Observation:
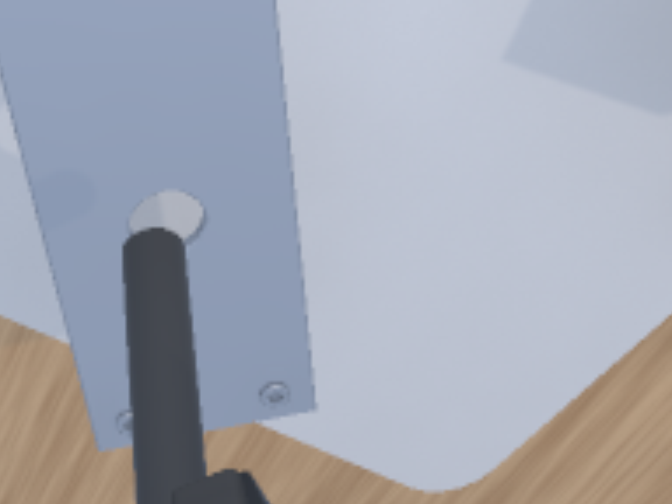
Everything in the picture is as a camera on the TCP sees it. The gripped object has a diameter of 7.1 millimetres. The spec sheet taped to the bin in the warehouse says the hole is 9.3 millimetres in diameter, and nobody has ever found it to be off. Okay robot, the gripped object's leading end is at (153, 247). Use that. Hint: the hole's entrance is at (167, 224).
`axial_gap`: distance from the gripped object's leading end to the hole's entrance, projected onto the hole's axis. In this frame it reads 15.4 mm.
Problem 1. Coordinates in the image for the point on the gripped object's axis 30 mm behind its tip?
(168, 452)
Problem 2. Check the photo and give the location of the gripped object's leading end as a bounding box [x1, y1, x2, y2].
[128, 228, 178, 265]
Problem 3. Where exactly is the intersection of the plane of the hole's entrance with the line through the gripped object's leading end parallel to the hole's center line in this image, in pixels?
(139, 169)
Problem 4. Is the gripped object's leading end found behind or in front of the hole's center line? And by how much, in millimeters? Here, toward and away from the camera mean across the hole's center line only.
In front, 8.7 mm
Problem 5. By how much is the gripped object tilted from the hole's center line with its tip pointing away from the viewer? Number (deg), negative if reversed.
-5
